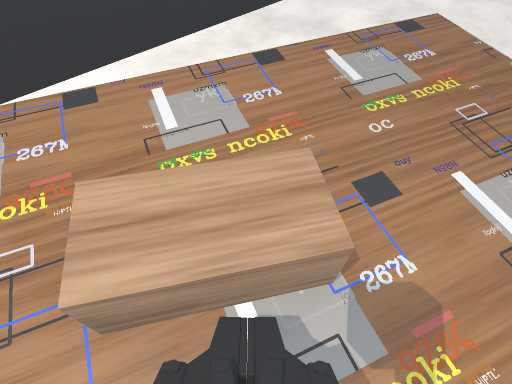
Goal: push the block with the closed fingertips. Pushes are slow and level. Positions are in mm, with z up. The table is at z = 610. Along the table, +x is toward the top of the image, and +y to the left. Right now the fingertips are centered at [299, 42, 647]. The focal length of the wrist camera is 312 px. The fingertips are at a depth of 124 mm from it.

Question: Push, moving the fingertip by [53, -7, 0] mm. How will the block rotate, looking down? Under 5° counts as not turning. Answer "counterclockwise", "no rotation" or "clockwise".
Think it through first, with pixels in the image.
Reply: The push goes from [247, 339] to [263, 224].
In the image, it goes mostly up.
The center of mass is at [211, 235]. Projected to the push's height, it's at [208, 221].
The push's line passes right of the center of mass.
Pushing up, right of the center of mass, turns it counterclockwise.
Answer: counterclockwise

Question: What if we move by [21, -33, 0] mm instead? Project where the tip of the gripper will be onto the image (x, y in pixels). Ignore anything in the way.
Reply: [322, 288]

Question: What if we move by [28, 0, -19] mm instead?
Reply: [248, 286]

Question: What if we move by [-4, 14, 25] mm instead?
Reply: [204, 336]

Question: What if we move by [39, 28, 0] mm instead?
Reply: [188, 249]

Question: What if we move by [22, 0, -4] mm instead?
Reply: [248, 287]

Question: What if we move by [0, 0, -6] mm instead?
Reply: [247, 342]
